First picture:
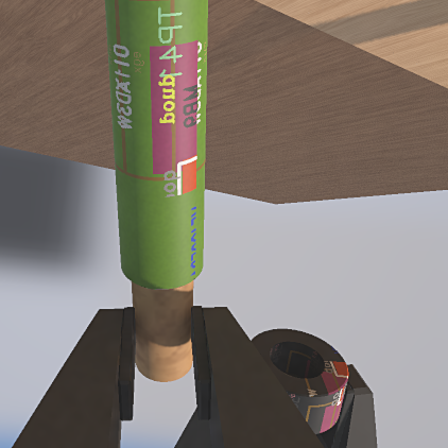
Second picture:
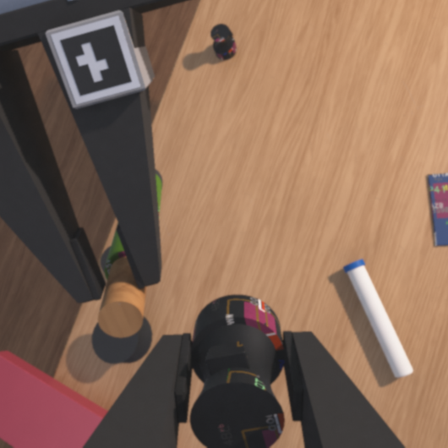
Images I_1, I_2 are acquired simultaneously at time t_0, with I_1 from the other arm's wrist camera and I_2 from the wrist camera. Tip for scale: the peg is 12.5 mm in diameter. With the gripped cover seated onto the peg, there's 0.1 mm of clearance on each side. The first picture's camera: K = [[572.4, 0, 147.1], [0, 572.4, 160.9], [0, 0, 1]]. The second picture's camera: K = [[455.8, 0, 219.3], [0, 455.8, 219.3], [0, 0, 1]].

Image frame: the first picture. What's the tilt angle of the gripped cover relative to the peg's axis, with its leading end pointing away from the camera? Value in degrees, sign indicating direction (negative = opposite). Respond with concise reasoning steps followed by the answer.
Leading end at (297,359)
10 mm back along its center line: (290,392)
If it were straight, that would be at (293,389)
The difference has a component of 3.8 px towards the camera
At about 3.31 px/mm, that's 3.8 / 3.31 = 1.1 mm
Its tail end leans asin(1.1 / 10) = 6° that way, so its leading end points away from the camera
So: 6

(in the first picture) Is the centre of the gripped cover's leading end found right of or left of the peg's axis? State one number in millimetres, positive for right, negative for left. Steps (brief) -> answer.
Leading end at (297,359), peg at (164,359)
Gap along the axis ≈ 8.4 mm
Pushed straight on, it lands at (300,332)
Its miss has a component of 134.8 px right
Scale that way ≈ 4.55 px/mm
Offset = 134.8 / 4.55 = 29.6 mm
So: 29.6

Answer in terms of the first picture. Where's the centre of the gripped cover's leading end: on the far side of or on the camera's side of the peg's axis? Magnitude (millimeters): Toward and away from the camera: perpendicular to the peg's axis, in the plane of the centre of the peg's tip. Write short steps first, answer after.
The first picture: leading end at (297,359), peg at (164,359)
The second picture: leading end at (237,331), peg at (120,319)
Let g be the gap along the axis, d the offset away from the first picture's camera, and s the offset to the right in the first picture
s ≈ 29.6 mm
In the first picture it looks 0.4 mm out along the axis: 0.7 g - 0.71 d + 0.12 s = 0.4
In the second picture it looks -1.2 mm out along the axis: 0.61 g + 0.63 d - 0.48 s = -1.2
Solving: g = 8.3 mm, d = 12.6 mm
So: Far side, 12.6 mm

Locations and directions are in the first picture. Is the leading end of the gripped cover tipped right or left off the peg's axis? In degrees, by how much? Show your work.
Leading end at (297,359)
10 mm back along its center line: (290,392)
If it were straight, that would be at (293,389)
The difference has a component of 3.4 px left
At about 4.27 px/mm, that's 3.4 / 4.27 = 0.8 mm
Its tail end leans asin(0.8 / 10) = 5° that way, so its leading end points right
So: Right, 5 degrees
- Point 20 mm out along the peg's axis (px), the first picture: (165,422)
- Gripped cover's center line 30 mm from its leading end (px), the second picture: (237,415)
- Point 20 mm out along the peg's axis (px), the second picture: (110,370)
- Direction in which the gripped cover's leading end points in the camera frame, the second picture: [0.04, -0.35, 0.94]
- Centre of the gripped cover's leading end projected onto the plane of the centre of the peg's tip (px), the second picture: (233,313)

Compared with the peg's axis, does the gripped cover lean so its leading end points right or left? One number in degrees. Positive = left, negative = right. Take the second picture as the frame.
-7

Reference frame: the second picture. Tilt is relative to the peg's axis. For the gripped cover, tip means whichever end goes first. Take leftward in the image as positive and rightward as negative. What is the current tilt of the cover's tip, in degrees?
-7°
